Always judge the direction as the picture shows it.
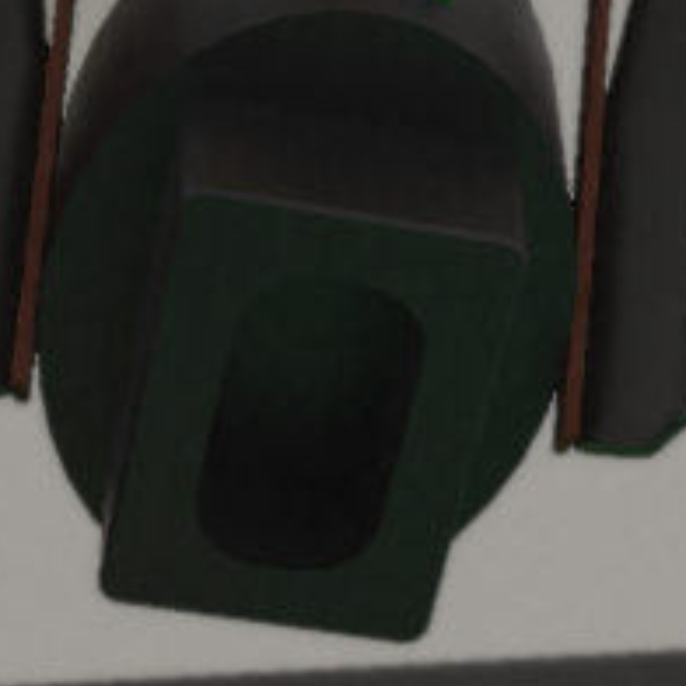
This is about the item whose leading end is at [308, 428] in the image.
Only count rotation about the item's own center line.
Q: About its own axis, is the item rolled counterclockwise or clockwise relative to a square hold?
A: Clockwise
